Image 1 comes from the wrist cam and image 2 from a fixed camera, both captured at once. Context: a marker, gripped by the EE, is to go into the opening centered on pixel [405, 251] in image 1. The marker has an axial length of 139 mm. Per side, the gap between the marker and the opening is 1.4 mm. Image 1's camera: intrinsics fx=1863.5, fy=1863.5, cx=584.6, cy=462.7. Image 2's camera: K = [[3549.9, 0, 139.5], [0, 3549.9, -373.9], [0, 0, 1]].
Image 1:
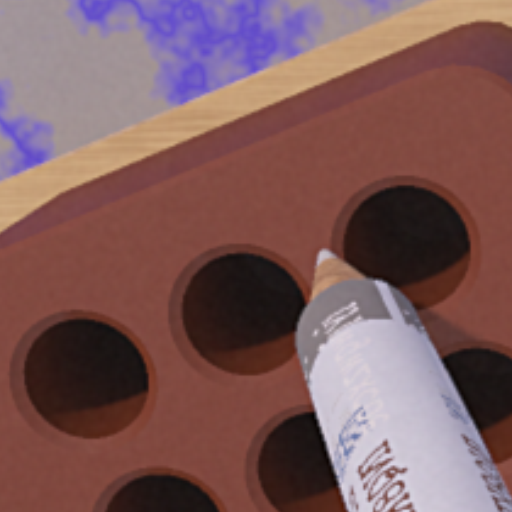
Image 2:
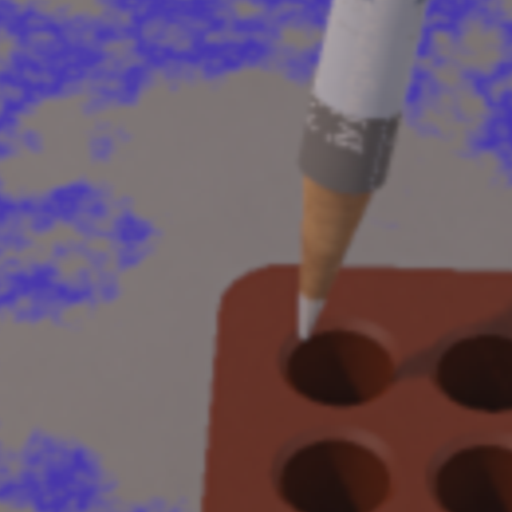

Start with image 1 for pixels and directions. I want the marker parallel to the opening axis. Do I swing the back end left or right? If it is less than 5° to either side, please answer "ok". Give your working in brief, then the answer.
Leading end at (324, 254)
50 mm back along its center line: (393, 422)
If it were straight, that would be at (248, 373)
The difference has a component of 140.2 px right
At about 11.33 px/mm, that's 140.2 / 11.33 = 12.4 mm
Its back end leans asin(12.4 / 50) = 14° that way, so its leading end points left
Answer: left
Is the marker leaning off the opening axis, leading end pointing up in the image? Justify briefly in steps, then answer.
Leading end at (324, 254)
50 mm back along its center line: (393, 422)
If it were straight, that would be at (248, 373)
The difference has a component of 54.5 px down in the image
At about 10.9 px/mm, that's 54.5 / 10.9 = 5.0 mm
Its back end leans asin(5.0 / 50) = 6° that way, so its leading end points up in the image
Answer: yes
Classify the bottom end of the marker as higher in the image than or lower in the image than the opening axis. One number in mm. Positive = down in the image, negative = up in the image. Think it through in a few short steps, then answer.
Leading end at (324, 254), opening at (405, 251)
Gap along the axis ≈ 11.7 mm
Pushed straight in, it lands at (337, 234)
Its miss has a component of 16.8 px up in the image
Scale that way ≈ 8.3 px/mm
Offset = 16.8 / 8.3 = 2.0 mm
Answer: -2.0
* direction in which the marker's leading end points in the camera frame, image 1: [-0.25, -0.40, 0.88]
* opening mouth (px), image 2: (340, 361)
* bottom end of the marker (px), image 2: (303, 335)
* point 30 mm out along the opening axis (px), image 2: (340, 207)
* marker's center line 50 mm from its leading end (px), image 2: (373, 30)
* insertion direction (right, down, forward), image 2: [0.03, 0.83, 0.56]
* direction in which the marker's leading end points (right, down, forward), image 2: [-0.17, 0.90, 0.39]
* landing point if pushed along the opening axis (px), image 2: (304, 394)
